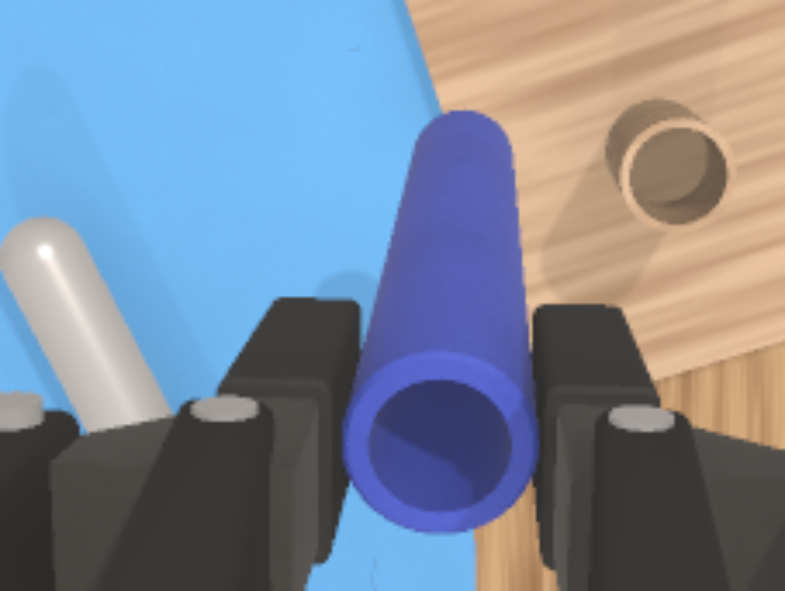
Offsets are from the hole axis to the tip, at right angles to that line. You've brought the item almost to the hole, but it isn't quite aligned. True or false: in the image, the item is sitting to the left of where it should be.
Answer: True
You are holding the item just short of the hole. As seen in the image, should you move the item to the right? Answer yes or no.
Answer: Yes
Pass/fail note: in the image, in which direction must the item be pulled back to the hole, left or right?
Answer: Right
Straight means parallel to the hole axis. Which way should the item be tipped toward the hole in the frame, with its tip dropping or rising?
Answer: dropping
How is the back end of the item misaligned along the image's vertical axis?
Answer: Tilted down
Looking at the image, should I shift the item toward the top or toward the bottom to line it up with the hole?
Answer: Shift it toward the bottom of the image.
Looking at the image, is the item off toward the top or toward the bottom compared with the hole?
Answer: It's off toward the top of the image.
